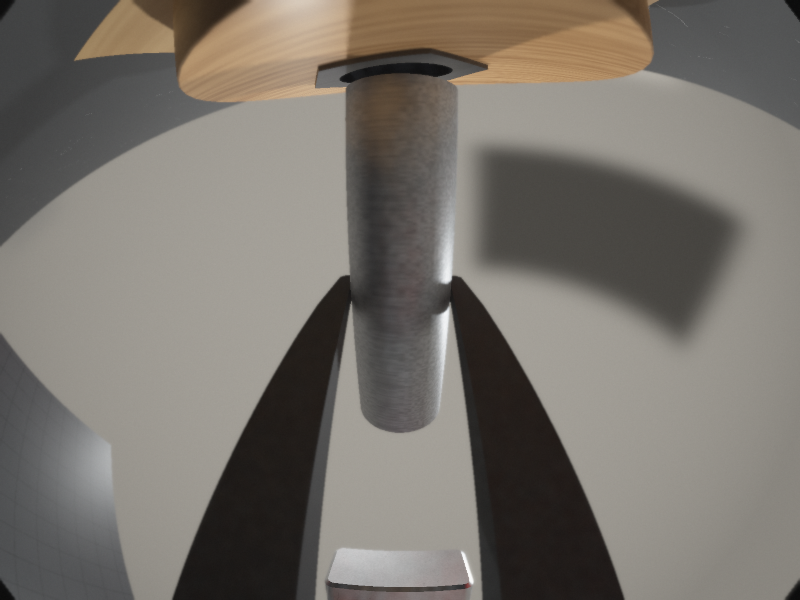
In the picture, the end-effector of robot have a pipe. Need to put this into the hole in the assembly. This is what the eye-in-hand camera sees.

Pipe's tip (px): [401, 90]
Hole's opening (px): [396, 74]
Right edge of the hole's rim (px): [452, 71]
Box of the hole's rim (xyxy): [339, 62, 452, 83]
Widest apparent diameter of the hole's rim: 114 px
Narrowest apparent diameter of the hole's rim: 18 px
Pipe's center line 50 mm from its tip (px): [401, 234]
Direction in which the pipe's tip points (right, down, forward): [0.00, -0.91, -0.41]
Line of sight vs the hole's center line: 80.0°
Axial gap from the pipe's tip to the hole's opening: 6 mm
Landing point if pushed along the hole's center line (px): [400, 73]
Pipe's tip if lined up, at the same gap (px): [397, 90]

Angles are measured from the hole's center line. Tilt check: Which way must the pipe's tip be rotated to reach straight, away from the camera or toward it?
The tip must be rotated 8.7° toward the camera.

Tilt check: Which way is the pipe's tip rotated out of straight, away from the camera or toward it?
The tip is rotated 8.7° away from the camera.

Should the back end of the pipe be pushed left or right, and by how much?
Right, 4.9°

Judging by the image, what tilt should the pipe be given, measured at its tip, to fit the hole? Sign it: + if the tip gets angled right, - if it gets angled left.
-4.9°

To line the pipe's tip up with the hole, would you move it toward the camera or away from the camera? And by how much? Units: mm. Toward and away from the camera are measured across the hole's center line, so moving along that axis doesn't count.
0 mm
